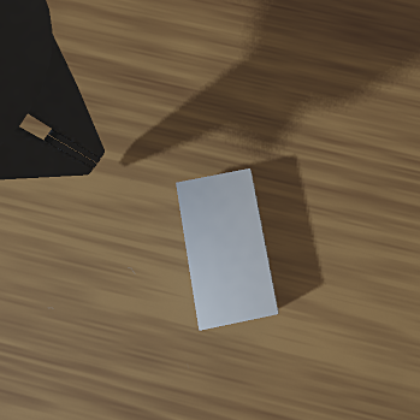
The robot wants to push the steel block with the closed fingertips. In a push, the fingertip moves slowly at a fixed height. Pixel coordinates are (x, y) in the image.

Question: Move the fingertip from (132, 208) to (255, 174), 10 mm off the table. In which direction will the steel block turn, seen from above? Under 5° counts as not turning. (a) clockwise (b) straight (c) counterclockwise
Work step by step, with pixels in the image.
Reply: In the image, it goes mostly right.
The center of mass is at (228, 247).
The push's line passes above the center of mass.
Pushing right, above the center of mass, turns it clockwise.
Answer: a
